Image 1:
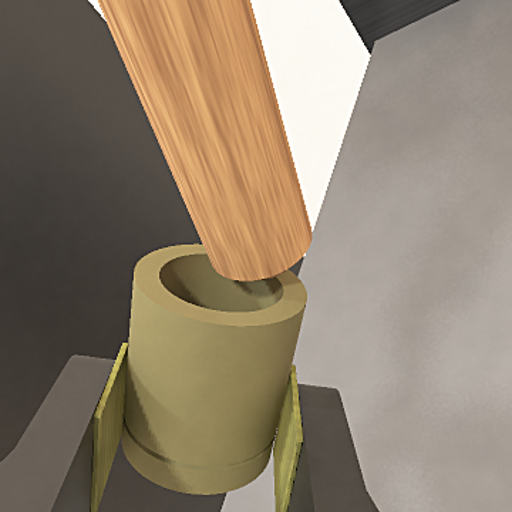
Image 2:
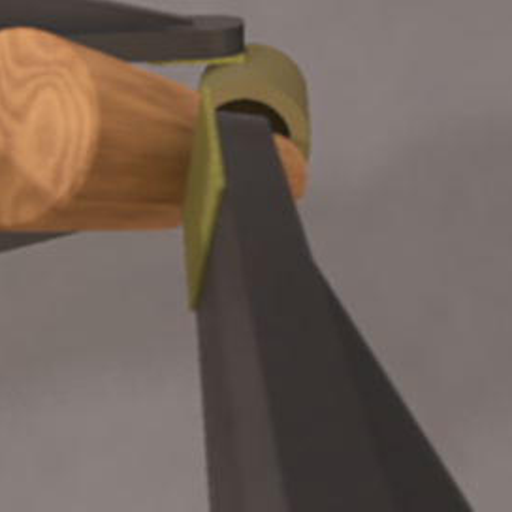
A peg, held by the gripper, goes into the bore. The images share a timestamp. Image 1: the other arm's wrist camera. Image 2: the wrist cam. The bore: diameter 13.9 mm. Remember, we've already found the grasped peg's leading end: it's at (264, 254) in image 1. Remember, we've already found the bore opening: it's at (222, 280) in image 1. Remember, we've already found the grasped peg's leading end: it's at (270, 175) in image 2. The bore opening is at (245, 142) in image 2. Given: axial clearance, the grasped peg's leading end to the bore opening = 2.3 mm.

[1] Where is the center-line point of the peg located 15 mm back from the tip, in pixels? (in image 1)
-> (224, 141)
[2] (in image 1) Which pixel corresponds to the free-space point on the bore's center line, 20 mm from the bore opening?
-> (250, 95)
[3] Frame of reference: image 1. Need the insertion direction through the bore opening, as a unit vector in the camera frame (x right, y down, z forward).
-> [-0.18, 0.84, 0.51]
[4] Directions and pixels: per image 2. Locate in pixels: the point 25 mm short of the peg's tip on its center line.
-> (207, 164)
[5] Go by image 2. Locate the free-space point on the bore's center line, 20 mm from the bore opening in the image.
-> (236, 196)
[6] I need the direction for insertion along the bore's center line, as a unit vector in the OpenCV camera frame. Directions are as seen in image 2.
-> [0.16, -0.25, 0.95]
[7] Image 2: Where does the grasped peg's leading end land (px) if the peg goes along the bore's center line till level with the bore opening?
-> (271, 169)
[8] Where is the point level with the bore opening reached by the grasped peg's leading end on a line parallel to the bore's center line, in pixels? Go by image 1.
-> (261, 272)
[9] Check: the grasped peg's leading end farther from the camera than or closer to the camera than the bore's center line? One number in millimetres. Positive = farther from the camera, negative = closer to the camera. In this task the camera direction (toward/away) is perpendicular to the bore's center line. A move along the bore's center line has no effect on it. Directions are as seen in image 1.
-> +4
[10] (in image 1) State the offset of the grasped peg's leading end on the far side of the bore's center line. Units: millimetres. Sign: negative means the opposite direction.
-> +4
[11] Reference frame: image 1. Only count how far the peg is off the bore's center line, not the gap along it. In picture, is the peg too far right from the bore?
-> Yes
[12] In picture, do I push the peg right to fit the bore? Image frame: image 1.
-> No
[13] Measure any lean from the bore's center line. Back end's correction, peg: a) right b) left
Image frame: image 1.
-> a
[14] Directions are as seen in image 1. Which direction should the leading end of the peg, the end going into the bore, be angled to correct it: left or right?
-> left
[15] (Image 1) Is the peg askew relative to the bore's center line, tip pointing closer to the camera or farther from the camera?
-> Farther
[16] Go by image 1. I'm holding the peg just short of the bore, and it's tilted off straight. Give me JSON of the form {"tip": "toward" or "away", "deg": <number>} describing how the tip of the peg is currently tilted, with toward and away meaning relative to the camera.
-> {"tip": "away", "deg": 19}
